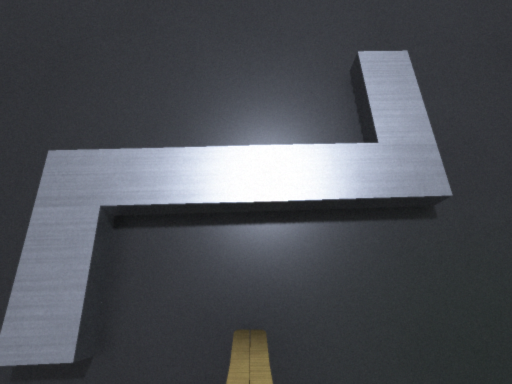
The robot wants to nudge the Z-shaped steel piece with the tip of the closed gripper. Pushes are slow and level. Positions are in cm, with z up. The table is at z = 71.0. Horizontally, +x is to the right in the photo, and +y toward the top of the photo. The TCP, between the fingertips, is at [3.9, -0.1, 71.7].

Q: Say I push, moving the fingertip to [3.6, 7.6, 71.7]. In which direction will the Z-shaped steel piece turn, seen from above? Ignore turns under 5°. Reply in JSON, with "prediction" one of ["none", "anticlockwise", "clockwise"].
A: {"prediction": "none"}

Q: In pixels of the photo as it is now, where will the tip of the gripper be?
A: [244, 127]

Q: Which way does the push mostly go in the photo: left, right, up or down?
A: up

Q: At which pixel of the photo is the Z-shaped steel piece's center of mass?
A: [247, 179]

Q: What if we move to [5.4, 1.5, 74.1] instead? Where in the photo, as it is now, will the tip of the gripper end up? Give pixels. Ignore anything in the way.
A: [310, 275]

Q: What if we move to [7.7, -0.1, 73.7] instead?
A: [401, 339]

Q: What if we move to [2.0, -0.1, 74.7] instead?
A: [162, 344]
